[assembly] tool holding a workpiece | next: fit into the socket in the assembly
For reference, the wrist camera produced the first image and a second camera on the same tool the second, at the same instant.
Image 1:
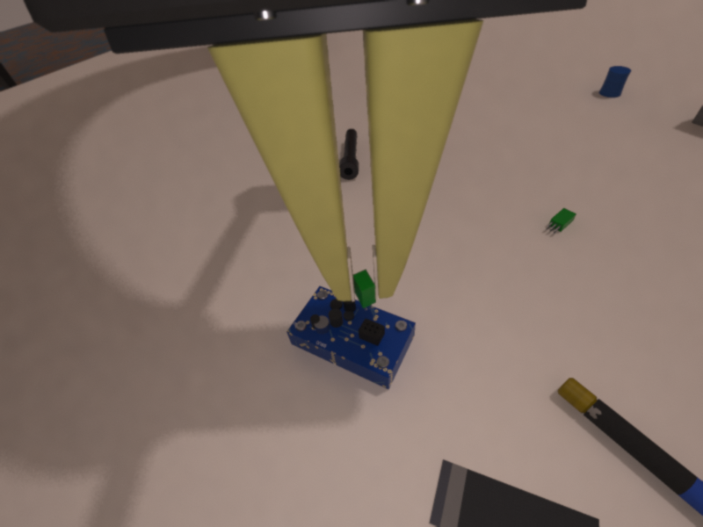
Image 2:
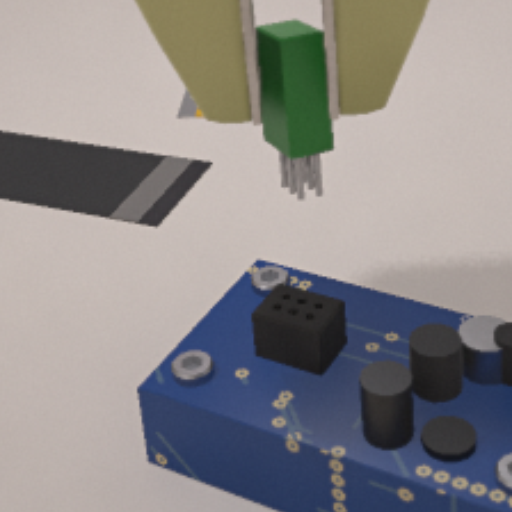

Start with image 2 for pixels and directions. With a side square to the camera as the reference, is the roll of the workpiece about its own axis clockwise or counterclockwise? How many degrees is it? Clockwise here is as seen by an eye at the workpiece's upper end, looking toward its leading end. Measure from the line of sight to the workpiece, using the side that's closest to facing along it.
counterclockwise, 22 degrees
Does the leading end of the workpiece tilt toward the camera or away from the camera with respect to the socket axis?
toward
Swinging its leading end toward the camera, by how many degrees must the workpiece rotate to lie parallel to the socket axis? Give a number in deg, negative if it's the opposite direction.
-10
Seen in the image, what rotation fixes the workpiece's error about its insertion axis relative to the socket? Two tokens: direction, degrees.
anticlockwise 37
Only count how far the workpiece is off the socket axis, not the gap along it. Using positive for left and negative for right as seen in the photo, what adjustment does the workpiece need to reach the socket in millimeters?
+2 mm
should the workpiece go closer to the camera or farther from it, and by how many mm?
farther from the camera, 1 mm
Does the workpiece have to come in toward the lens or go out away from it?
out
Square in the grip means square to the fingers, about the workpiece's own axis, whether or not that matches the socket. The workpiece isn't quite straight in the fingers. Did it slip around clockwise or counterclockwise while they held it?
It slipped around counterclockwise, 23 degrees.
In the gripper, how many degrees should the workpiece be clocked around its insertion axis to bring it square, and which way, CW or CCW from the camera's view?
23° CW
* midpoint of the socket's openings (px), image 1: (371, 327)
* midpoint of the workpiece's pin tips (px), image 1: (365, 303)
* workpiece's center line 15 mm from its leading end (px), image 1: (364, 287)
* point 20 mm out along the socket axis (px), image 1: (369, 303)
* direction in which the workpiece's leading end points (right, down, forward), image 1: [0.06, 0.53, 0.85]
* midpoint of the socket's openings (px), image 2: (297, 306)
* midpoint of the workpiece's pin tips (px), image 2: (302, 190)
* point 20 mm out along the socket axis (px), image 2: (287, 178)
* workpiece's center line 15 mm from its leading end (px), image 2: (293, 78)
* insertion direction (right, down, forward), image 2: [0.08, 0.92, 0.38]
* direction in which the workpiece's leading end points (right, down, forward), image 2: [0.09, 0.97, 0.21]
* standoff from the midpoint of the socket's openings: 19 mm
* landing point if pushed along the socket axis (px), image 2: (311, 309)
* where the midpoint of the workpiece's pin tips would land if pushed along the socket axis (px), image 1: (367, 326)
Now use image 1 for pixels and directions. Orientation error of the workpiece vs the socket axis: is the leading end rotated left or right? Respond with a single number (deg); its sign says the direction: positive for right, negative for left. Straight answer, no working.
0
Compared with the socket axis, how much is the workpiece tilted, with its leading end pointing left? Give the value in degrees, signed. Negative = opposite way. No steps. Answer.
0
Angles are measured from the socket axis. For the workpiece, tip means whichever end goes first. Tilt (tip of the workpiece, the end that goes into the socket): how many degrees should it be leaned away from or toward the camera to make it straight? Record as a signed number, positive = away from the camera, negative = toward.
-10°
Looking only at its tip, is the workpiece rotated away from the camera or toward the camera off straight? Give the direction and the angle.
Away from the camera, 10°
